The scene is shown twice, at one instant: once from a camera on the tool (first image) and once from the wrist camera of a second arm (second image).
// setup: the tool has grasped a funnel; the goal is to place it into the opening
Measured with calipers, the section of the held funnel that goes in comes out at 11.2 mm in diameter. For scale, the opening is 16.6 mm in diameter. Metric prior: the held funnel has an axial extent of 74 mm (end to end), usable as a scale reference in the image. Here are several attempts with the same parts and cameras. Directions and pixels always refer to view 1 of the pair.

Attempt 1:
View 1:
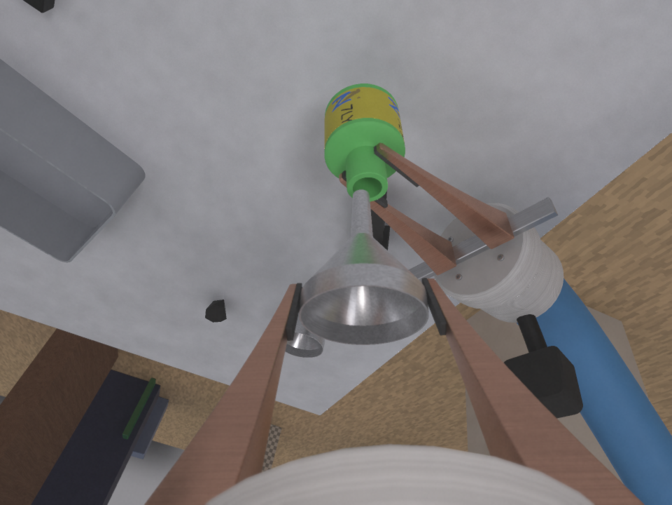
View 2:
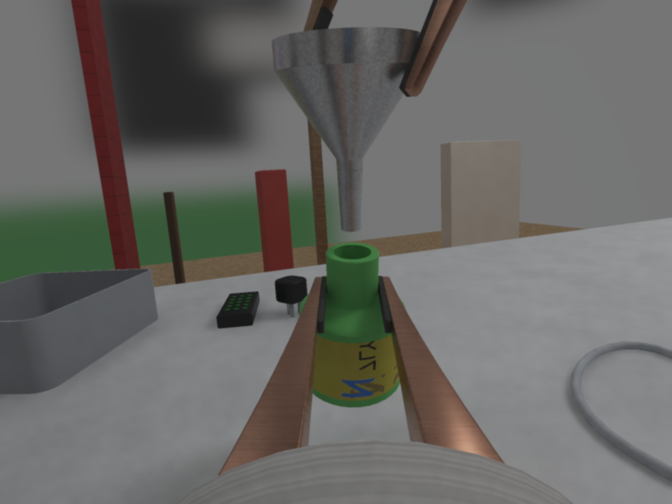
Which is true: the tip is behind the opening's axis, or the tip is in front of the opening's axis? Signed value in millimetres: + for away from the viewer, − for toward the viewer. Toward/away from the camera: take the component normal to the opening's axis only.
-4
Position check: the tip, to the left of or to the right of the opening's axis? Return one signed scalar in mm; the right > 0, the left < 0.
-4
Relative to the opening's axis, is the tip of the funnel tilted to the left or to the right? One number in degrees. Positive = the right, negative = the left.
2.1
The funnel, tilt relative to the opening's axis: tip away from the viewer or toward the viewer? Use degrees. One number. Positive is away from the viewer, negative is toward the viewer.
0.5

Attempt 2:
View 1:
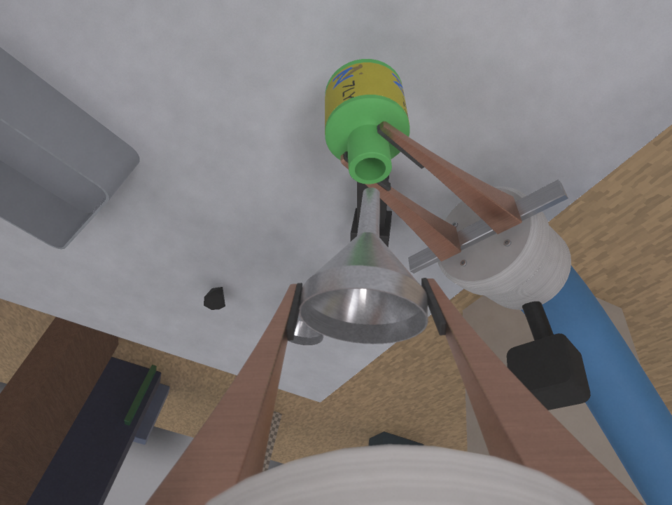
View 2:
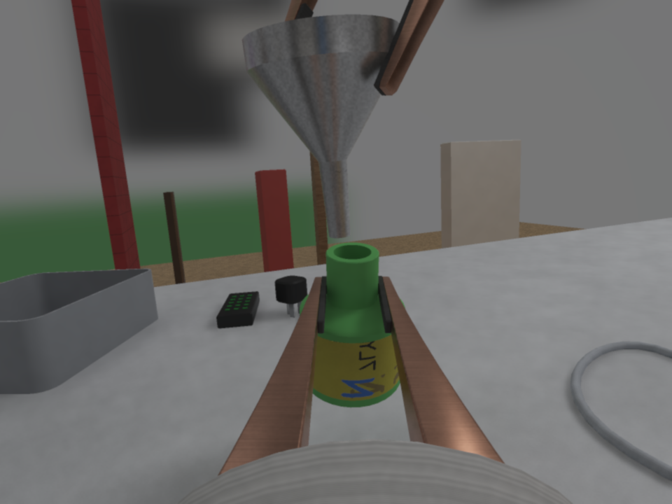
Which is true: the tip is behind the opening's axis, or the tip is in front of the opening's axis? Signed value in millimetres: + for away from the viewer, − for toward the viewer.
8
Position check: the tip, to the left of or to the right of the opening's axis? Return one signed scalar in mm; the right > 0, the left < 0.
-1
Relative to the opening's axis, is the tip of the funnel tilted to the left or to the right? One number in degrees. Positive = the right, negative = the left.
6.6

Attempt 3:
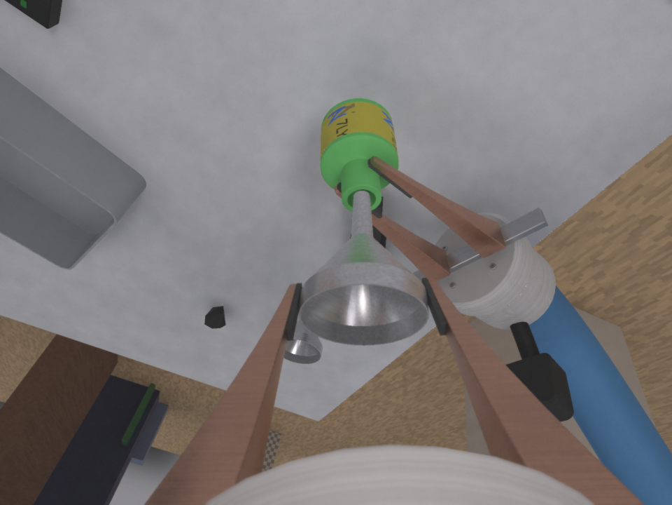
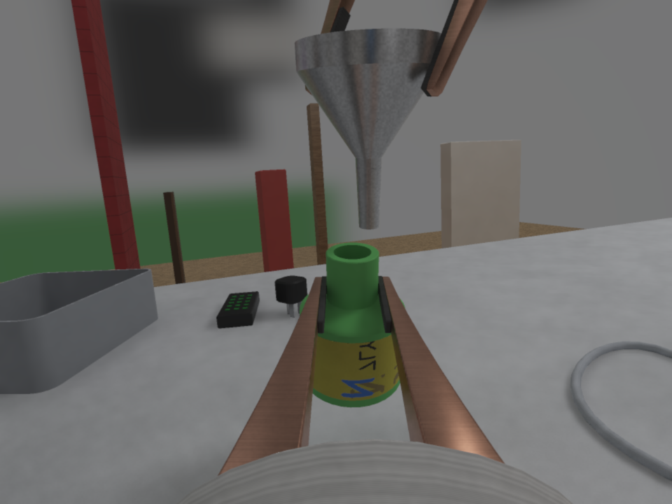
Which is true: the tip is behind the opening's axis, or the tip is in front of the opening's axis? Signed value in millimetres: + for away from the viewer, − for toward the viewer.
-11
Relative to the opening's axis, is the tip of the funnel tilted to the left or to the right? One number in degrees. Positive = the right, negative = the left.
2.3
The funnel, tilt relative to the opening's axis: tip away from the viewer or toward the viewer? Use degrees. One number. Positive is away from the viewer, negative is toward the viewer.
0.6
